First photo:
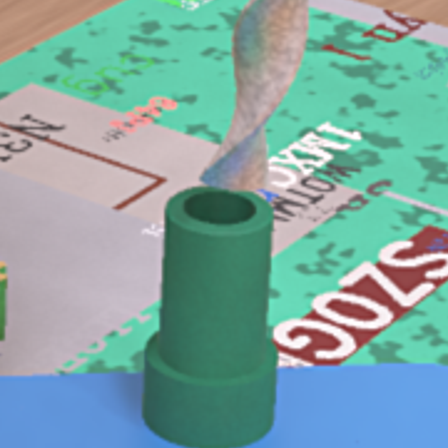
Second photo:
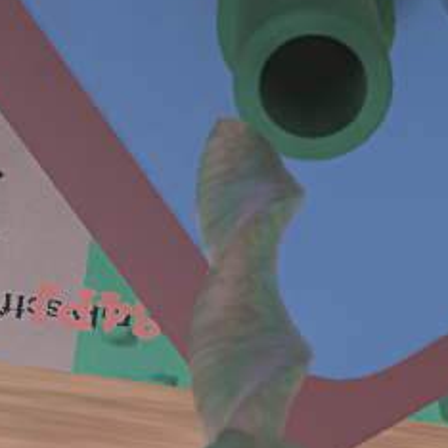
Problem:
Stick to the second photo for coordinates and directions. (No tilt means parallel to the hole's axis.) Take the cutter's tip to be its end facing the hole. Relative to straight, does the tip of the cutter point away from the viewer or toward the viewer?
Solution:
toward
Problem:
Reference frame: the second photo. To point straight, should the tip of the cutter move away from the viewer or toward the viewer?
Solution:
away
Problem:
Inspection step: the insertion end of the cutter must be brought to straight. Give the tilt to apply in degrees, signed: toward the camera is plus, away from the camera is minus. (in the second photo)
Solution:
-10°
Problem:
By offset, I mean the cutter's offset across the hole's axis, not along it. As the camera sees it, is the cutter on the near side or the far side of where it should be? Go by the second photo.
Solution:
the far side
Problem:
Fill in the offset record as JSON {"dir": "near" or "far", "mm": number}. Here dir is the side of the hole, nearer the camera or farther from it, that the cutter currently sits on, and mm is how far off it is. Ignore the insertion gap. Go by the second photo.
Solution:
{"dir": "far", "mm": 4.2}
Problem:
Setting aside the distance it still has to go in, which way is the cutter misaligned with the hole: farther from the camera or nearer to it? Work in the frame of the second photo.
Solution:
Farther
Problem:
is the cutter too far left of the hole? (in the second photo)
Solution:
yes
